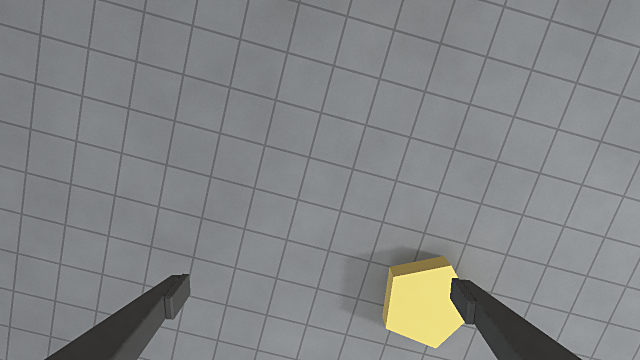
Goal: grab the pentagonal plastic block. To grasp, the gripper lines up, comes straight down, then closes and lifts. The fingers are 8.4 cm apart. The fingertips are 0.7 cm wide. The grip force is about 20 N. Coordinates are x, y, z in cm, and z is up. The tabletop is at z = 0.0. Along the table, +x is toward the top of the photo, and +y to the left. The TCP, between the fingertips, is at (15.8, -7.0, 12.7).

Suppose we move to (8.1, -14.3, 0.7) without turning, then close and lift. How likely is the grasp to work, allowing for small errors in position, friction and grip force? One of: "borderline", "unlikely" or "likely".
likely

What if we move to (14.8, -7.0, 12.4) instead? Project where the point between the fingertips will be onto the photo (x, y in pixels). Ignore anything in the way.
(320, 308)

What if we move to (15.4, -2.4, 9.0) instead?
(211, 250)

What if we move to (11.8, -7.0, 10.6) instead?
(320, 352)
